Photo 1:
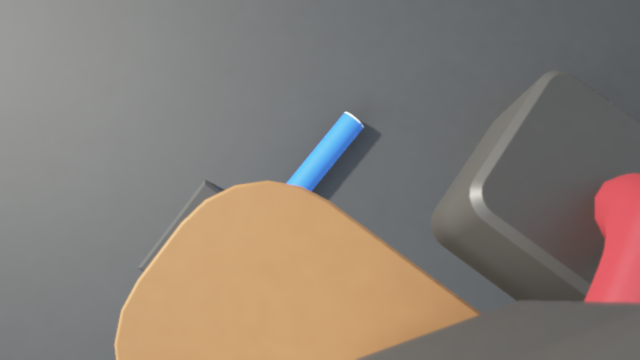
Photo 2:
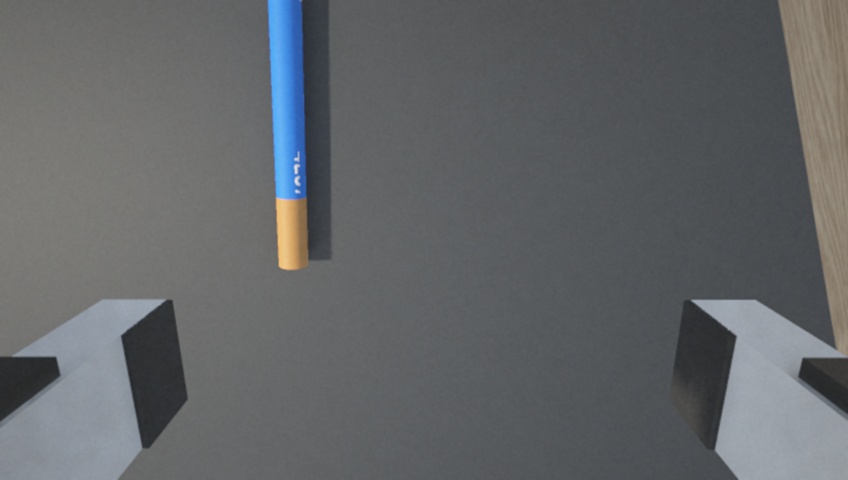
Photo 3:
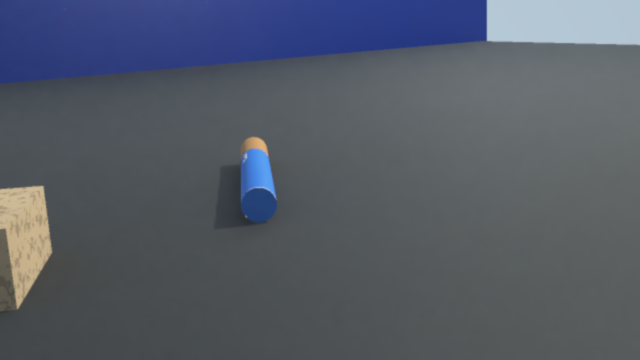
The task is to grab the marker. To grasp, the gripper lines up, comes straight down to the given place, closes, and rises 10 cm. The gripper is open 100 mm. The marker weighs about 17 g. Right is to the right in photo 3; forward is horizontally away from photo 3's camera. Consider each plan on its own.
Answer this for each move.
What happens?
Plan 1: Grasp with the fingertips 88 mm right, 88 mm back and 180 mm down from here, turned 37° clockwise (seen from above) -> It slips out as the fingers close.
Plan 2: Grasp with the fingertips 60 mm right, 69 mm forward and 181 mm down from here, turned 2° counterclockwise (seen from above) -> The fingers miss it, and close on air.
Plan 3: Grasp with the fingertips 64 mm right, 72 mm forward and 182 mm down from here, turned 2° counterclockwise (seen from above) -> The fingers miss it, and close on air.
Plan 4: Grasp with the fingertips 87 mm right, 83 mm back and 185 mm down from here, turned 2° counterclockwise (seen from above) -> It's held firmly, and lifts cleanly.
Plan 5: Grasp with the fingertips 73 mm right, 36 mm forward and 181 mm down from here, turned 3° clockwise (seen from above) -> It's held firmly, and lifts cleanly.
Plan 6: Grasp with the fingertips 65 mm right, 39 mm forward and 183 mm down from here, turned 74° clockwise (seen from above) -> A finger hits the marker on the way in.
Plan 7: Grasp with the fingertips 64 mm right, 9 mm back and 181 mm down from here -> It's held firmly, and lifts cleanly.
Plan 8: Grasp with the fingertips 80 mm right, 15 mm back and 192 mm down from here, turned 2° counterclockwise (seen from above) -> A finger hits the table on the way in.
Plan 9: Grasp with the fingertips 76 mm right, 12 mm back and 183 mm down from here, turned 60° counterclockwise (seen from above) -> It's held firmly, and lifts cleanly.
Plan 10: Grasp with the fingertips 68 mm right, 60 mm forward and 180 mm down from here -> It's held firmly, and lifts cleanly.
